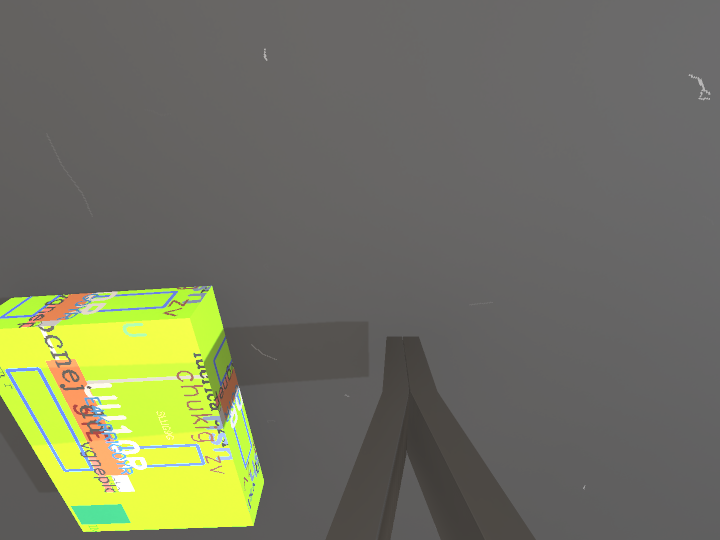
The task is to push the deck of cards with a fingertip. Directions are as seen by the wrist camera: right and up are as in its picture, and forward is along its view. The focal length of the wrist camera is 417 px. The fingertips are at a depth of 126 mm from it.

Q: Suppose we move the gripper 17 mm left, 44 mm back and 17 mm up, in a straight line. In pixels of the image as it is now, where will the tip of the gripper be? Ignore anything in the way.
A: [337, 333]

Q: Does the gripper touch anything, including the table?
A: No.
